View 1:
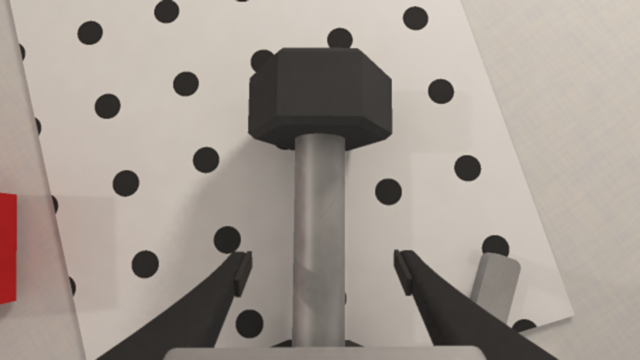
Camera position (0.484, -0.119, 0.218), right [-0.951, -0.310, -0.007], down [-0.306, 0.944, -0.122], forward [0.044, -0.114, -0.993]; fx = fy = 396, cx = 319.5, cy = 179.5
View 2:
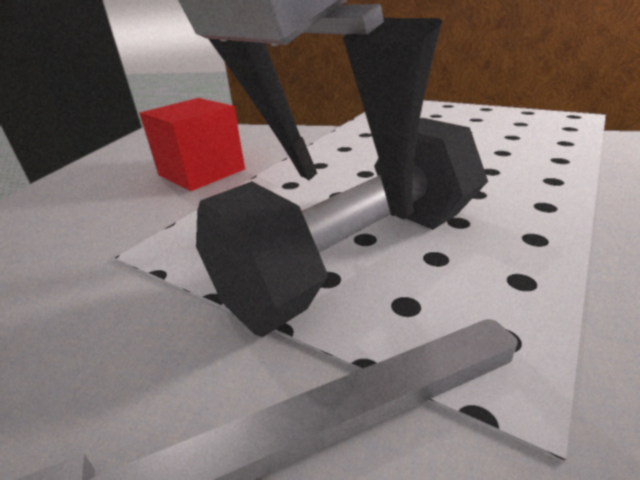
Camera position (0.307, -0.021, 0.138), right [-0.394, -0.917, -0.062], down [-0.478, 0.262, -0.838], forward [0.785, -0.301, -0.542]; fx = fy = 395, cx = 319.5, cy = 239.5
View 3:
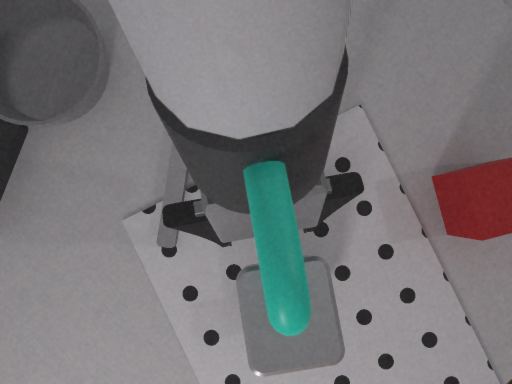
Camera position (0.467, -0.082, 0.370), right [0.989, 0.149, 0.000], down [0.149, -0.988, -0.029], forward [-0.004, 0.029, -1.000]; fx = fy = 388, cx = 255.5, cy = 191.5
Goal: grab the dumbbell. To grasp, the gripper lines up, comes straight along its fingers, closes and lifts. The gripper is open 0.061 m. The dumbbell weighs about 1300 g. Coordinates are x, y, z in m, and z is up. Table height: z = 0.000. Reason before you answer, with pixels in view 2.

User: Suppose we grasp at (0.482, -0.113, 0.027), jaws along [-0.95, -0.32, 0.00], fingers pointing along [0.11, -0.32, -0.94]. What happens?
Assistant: Open fingertips: (322, 198) and (401, 233)
Their height above the table: 0.027 m
Way in: clear.
The fingers overlap it by 0.017 m from their tips.
Width at the pads: 0.023 m
Once gripped, the pads press on it head-on.
Weight: about 1300 g
Center of mass: (355, 209)
The pads can hold that.
Answer: It's held firmly, and lifts cleanly.
